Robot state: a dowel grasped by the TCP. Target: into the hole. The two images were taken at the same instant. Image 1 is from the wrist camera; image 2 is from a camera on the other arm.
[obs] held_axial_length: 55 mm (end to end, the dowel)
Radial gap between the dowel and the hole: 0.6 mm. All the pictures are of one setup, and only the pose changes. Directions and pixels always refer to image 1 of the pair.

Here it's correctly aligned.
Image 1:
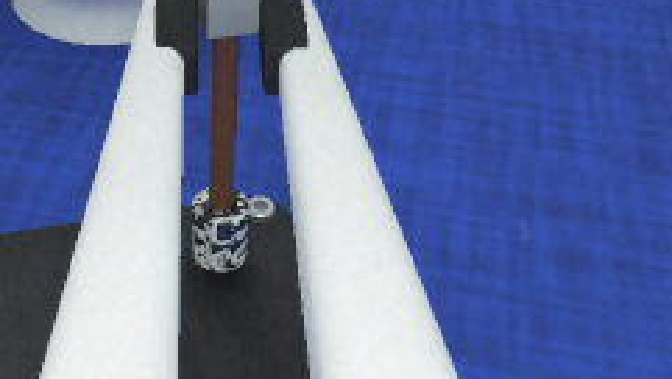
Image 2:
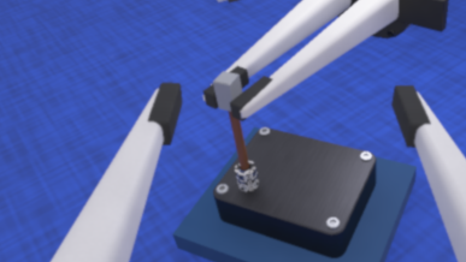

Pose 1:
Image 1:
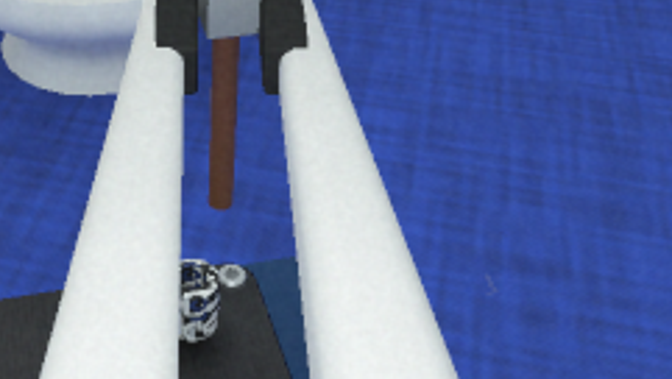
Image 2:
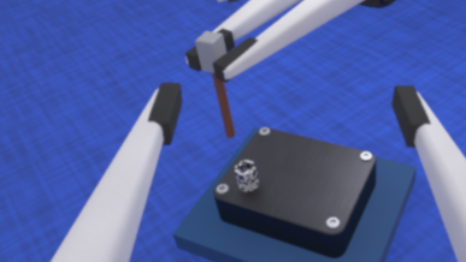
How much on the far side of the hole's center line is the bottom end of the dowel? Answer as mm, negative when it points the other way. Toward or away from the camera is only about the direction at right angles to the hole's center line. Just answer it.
0
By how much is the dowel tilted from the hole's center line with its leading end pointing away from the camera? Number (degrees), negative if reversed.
0

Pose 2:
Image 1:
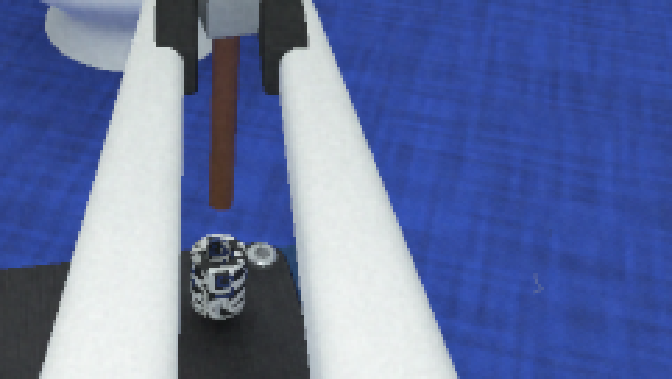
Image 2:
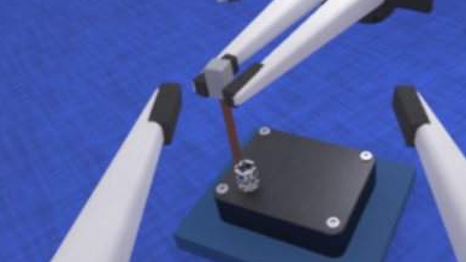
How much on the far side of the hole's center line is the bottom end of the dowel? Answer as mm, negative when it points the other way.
3
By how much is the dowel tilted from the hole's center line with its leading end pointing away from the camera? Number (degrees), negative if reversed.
0

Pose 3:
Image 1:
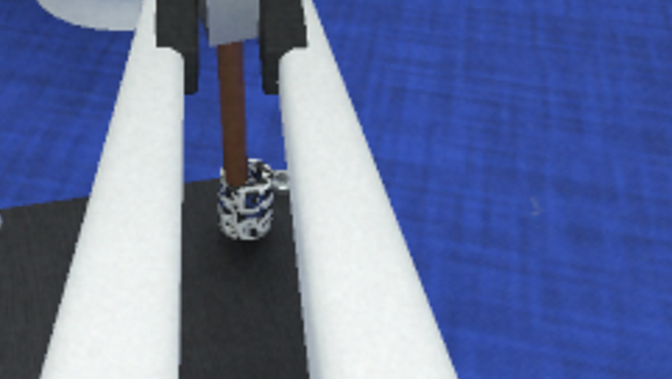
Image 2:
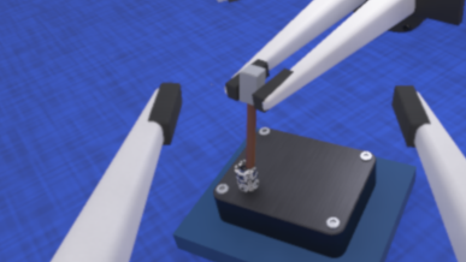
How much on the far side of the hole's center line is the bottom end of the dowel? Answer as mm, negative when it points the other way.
-2
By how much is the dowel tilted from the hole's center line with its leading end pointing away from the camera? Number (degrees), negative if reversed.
10
